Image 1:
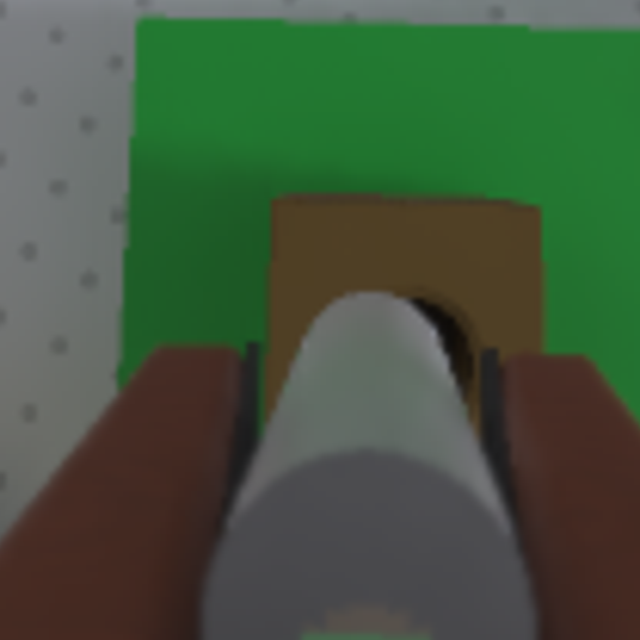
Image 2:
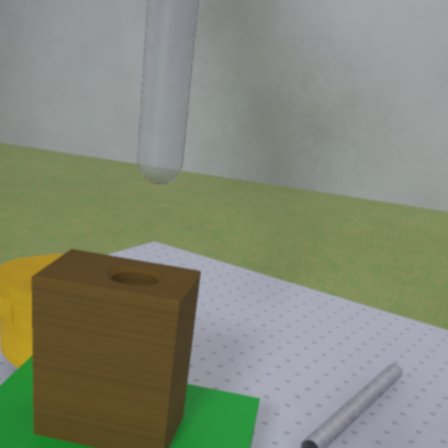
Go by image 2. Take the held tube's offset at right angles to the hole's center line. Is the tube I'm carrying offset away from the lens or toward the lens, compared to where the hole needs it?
It's offset away from the lens.
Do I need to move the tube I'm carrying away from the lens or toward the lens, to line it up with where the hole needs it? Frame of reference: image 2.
I need to move it toward the lens.
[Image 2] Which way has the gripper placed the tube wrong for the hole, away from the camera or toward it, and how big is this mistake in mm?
Away from the camera, 2.9 mm.
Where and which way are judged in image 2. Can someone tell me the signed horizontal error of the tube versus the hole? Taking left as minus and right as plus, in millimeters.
+4.5 mm
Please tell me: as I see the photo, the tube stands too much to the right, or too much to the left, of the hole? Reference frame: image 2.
Too much to the right
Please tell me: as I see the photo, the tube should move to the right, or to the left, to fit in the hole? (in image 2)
To the left
